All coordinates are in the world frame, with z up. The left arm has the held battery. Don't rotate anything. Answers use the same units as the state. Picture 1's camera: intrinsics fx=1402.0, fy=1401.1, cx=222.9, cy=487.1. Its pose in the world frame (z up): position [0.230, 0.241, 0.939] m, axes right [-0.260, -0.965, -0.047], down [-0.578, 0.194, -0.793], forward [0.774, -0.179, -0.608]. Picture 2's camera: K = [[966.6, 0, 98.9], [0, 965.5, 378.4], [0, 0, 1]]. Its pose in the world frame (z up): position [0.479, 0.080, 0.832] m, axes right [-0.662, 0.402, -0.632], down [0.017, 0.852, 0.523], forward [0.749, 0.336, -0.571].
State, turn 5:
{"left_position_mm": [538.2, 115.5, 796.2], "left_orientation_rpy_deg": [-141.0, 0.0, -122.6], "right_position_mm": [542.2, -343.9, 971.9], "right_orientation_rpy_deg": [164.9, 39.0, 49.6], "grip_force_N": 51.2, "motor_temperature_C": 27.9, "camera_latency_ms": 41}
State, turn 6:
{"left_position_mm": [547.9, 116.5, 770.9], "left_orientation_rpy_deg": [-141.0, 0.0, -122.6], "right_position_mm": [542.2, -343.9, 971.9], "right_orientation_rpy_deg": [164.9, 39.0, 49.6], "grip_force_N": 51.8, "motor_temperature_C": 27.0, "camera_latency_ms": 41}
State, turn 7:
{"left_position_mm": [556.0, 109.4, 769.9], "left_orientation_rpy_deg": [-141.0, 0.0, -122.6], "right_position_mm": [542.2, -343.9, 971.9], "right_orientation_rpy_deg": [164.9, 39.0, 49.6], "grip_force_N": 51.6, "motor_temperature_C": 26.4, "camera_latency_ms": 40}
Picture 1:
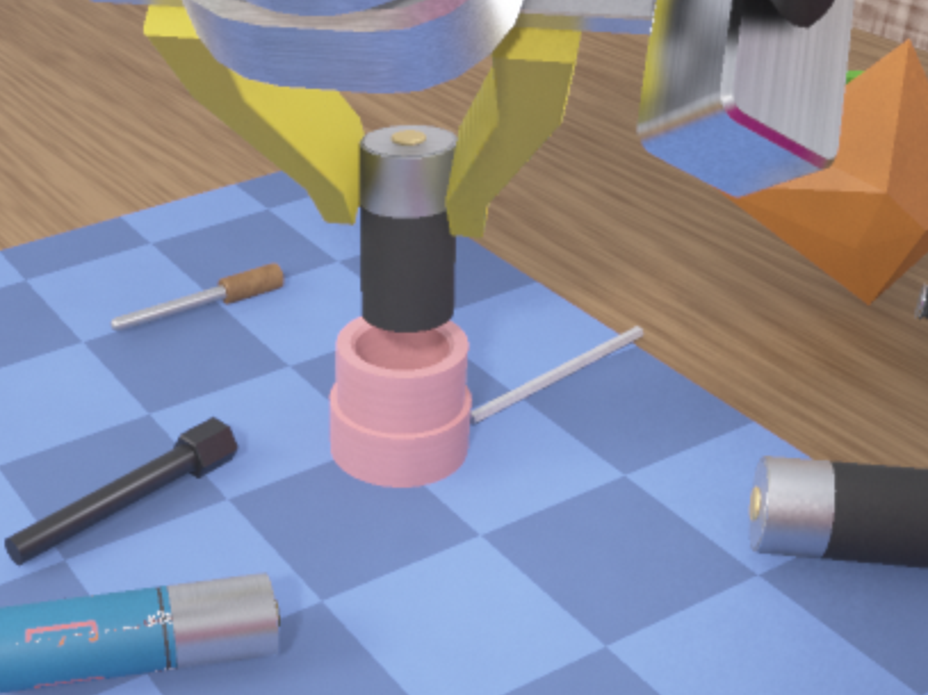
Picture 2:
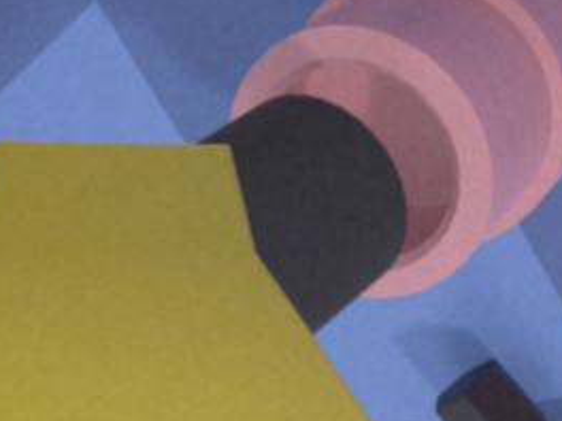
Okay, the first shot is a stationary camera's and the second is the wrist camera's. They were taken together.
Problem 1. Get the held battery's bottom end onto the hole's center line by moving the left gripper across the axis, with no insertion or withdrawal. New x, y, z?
[557.0, 110.3, 769.9]
